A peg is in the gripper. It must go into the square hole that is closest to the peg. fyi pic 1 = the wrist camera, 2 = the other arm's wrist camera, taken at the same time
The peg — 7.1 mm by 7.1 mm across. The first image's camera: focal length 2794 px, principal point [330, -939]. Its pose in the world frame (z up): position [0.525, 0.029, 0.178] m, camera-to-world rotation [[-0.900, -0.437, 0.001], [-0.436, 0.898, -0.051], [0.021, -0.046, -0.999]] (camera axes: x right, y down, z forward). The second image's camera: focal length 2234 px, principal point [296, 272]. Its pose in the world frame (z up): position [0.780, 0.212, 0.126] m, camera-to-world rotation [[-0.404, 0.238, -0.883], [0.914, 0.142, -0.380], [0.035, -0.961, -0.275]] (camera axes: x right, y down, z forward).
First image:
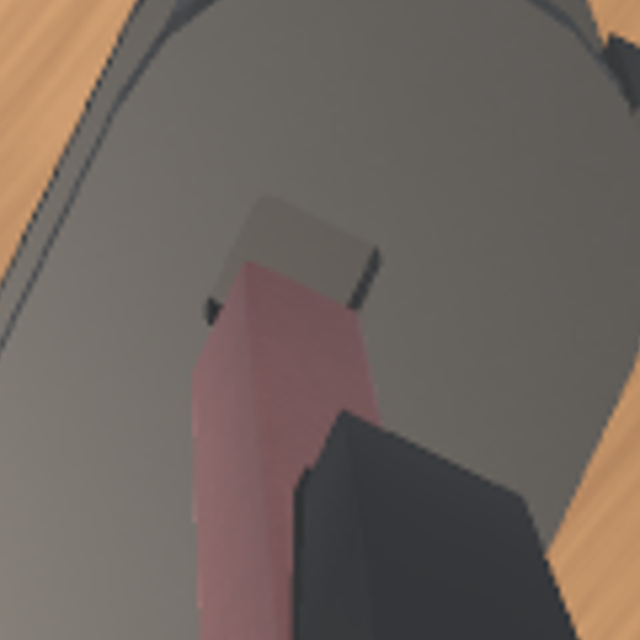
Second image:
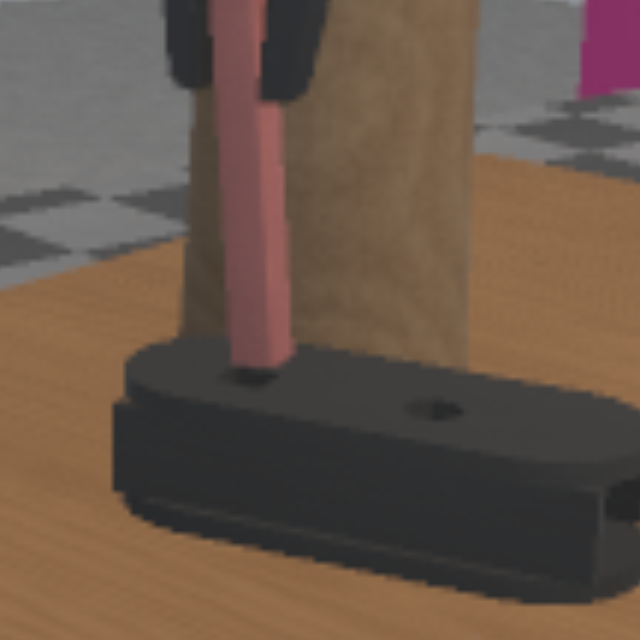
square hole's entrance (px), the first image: [292, 285]
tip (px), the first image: [275, 348]
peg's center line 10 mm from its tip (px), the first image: [283, 413]
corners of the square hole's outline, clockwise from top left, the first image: [260, 189], [387, 251], [325, 381], [198, 319]
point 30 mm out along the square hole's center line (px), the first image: [298, 550]
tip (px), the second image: [261, 359]
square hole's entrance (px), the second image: [246, 377]
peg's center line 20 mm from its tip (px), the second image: [254, 225]
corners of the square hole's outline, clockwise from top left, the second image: [211, 380], [234, 365], [281, 373], [259, 388]
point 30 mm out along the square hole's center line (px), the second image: [252, 178]
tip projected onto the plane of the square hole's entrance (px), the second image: [261, 379]
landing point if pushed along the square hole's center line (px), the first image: [275, 325]

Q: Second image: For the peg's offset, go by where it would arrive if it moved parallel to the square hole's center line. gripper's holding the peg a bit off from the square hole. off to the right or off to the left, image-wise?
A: to the right

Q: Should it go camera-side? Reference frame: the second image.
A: No.

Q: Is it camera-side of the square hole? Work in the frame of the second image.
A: Yes.

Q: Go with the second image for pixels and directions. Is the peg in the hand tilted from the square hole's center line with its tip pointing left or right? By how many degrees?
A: 4.8° right

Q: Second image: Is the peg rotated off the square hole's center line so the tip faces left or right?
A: right

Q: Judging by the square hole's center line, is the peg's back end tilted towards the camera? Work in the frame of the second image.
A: no

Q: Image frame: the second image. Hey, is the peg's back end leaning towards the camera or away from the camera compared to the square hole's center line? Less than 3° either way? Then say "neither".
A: neither
